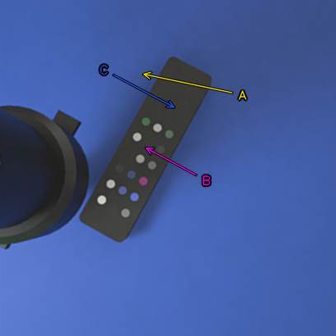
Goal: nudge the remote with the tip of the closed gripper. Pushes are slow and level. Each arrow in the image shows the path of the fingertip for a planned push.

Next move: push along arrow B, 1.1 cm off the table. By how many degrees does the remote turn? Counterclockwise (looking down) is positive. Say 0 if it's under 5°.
0
